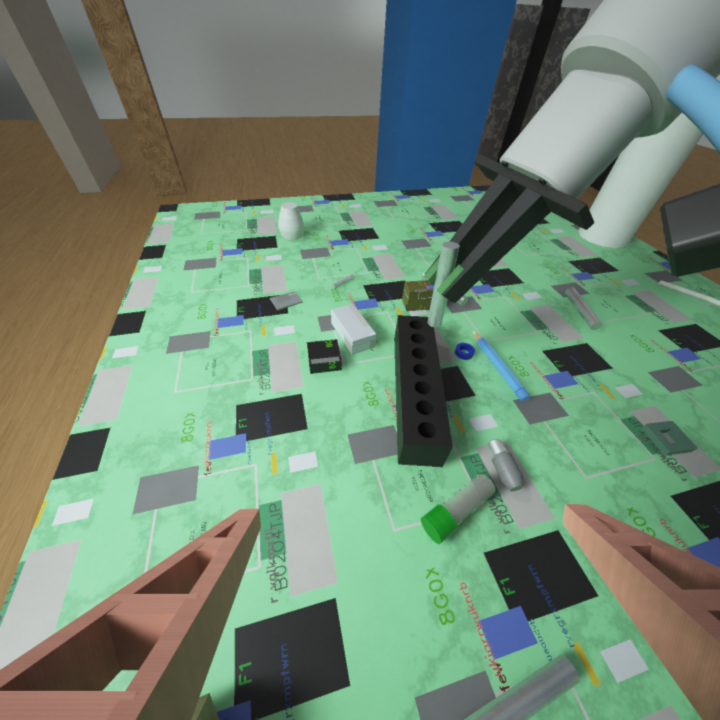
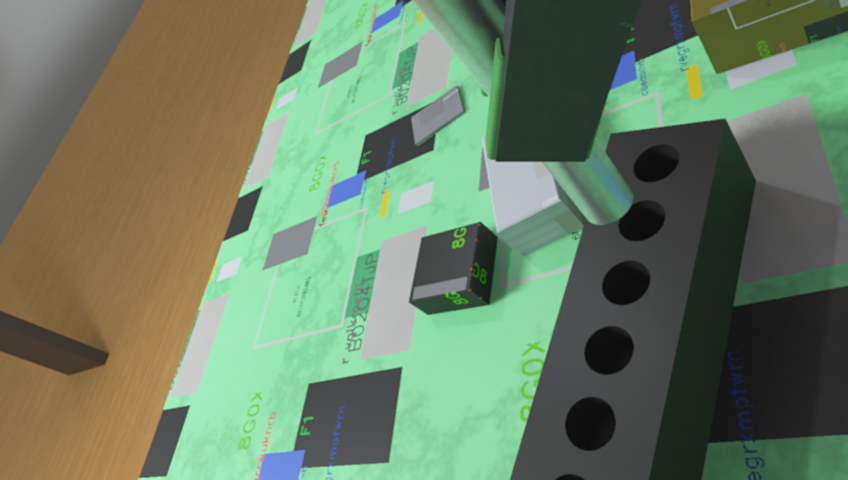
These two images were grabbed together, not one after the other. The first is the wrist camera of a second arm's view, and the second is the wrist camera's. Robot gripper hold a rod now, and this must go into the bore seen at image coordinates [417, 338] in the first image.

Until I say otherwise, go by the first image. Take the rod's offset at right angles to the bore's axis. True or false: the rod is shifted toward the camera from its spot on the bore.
True
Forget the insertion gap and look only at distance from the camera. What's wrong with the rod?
Too close to the camera.
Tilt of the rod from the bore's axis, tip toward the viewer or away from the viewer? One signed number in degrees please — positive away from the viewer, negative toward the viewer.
-3
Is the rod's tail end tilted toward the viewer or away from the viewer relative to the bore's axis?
Away
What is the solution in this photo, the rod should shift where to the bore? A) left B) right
A
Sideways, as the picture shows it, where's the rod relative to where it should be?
Too far right
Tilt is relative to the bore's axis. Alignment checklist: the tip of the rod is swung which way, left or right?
right
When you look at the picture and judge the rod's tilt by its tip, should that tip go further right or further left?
The tip should go further left.
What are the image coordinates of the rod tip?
x=434, y=322
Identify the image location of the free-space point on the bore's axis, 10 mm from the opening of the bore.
x=419, y=330
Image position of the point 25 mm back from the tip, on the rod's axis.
x=440, y=297
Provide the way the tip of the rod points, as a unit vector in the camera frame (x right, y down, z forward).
[-0.01, 0.73, 0.68]
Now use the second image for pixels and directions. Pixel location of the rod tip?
x=608, y=203
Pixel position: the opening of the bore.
x=641, y=220
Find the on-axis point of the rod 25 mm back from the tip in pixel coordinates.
x=557, y=135
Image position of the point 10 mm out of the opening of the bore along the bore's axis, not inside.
x=627, y=202
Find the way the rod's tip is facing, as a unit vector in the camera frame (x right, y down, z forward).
[0.61, 0.54, 0.58]
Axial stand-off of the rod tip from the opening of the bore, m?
0.0319 m
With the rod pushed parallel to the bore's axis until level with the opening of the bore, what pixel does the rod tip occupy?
x=658, y=266
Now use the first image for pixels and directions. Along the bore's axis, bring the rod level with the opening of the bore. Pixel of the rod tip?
x=427, y=349
